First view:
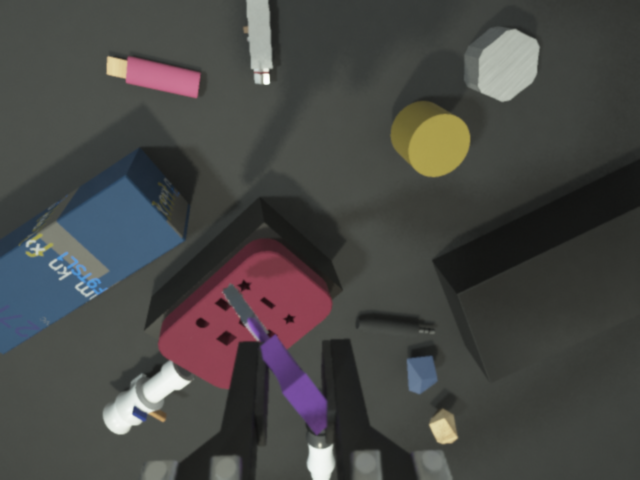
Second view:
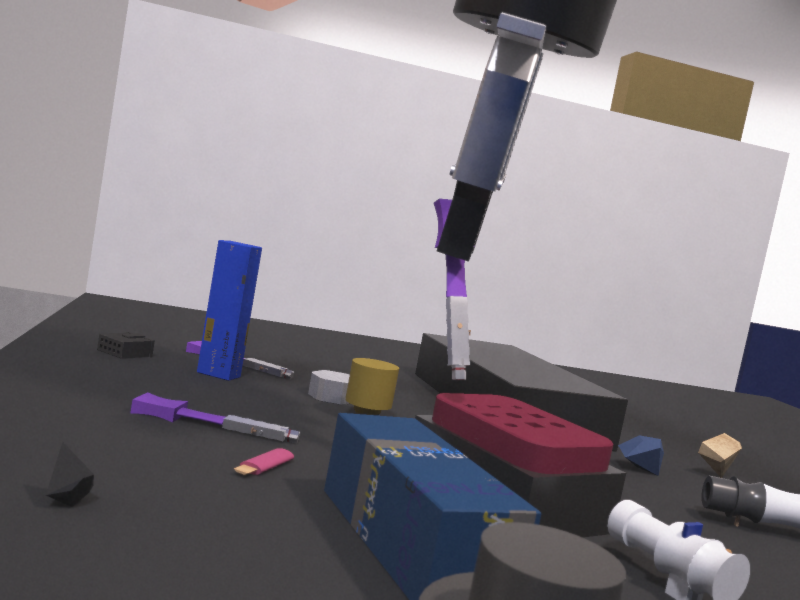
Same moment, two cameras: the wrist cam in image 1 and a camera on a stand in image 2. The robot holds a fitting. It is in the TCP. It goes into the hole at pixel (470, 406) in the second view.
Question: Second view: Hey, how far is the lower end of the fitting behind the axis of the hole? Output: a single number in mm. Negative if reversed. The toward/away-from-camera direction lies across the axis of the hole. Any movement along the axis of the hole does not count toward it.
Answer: -6.2
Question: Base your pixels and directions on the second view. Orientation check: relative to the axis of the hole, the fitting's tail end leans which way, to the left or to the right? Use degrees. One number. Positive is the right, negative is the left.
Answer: -13
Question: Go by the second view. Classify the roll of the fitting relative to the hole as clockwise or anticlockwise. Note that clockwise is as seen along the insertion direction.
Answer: clockwise
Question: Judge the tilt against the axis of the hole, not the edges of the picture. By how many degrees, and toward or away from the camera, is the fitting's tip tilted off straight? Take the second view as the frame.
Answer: 15 degrees, toward the camera.
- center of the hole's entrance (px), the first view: (244, 285)
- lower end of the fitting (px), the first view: (229, 290)
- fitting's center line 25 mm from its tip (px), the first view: (246, 313)
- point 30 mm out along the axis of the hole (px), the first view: (248, 329)
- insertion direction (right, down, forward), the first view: [-0.18, -0.48, 0.86]
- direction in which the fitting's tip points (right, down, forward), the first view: [-0.42, -0.23, 0.88]
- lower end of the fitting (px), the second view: (459, 379)
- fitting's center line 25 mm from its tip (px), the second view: (457, 325)
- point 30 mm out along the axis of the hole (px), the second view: (483, 343)
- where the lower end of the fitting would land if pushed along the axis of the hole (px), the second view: (454, 405)
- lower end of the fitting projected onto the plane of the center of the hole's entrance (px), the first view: (229, 273)
